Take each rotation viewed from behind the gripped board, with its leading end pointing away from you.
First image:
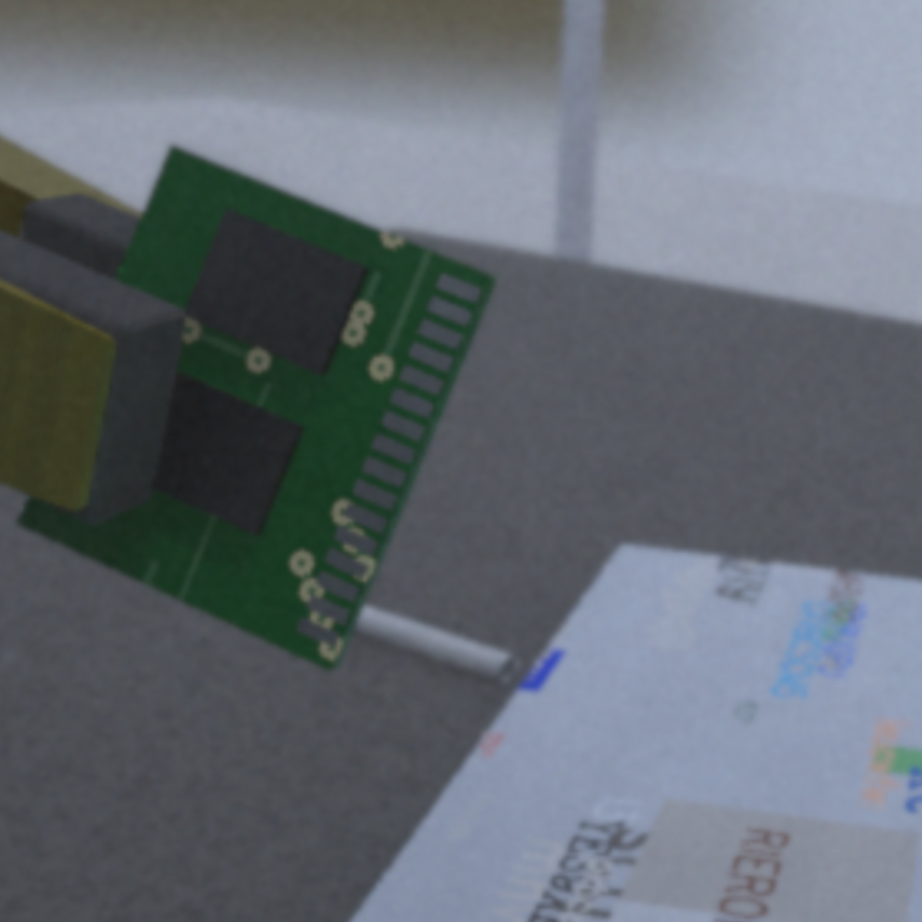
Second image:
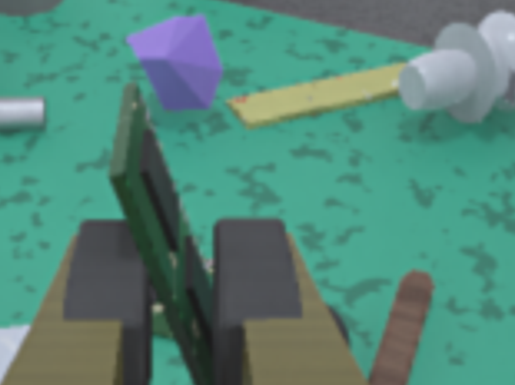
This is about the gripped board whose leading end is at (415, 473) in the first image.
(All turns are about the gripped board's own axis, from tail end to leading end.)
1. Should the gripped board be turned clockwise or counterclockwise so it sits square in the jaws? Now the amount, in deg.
19 degrees clockwise
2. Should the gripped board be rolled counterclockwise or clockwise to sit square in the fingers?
clockwise
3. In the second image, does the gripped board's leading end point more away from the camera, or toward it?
away
